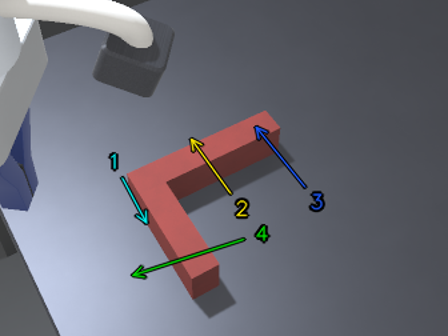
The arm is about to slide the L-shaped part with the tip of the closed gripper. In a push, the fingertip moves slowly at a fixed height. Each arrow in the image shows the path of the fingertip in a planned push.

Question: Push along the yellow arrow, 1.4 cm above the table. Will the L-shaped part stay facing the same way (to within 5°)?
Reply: No

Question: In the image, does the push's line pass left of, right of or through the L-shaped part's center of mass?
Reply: Right of it

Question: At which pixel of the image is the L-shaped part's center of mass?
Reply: (196, 190)

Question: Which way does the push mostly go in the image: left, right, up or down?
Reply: up

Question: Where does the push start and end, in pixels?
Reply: From (230, 193) to (191, 139)
